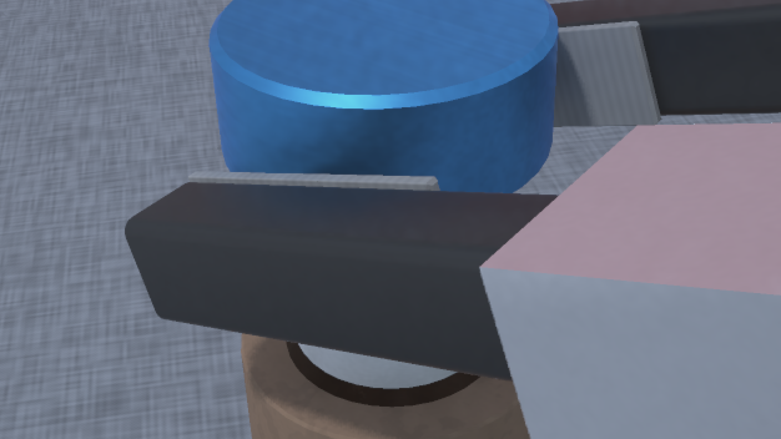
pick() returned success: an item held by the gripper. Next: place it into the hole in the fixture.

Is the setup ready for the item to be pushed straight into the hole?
Yes. It's lined up and straight, so push it straight in.
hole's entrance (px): [392, 331]
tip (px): [391, 320]
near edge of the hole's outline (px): [394, 406]
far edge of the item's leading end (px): [389, 261]
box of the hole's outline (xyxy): [286, 266, 499, 406]
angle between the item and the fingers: 71°
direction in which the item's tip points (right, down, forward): [0.07, 0.85, 0.52]
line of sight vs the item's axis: 50°
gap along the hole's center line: 1.9 mm
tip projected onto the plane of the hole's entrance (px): [391, 331]
